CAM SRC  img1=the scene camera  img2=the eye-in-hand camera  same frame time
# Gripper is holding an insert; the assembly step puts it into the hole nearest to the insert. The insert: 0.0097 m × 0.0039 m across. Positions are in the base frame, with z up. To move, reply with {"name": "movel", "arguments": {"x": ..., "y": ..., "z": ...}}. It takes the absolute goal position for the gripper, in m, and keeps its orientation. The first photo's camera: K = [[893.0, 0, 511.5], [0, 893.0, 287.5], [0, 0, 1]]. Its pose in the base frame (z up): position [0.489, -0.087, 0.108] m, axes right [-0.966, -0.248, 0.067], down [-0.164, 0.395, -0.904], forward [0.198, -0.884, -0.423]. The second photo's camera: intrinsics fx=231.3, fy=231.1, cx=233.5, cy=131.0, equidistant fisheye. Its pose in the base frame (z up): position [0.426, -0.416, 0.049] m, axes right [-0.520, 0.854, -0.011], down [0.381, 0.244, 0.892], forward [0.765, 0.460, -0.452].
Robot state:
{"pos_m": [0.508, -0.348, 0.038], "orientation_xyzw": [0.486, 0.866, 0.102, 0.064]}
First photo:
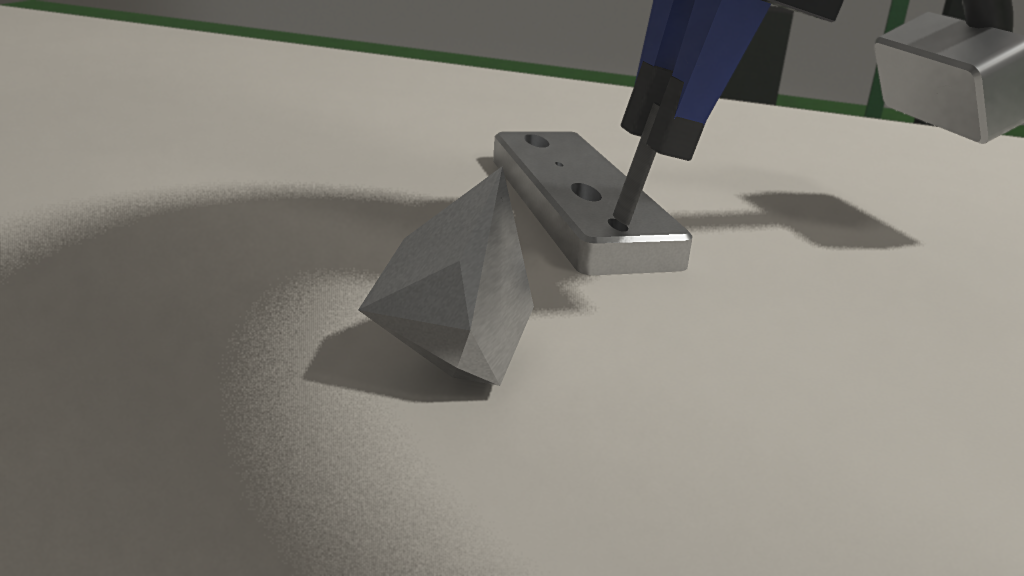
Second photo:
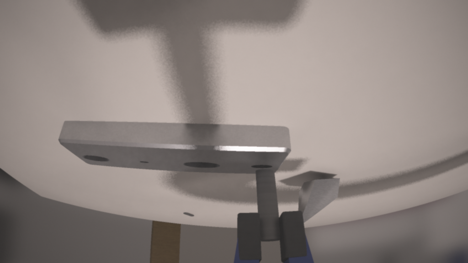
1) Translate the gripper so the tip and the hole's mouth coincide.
{"name": "movel", "arguments": {"x": 0.509, "y": -0.349, "z": 0.036}}
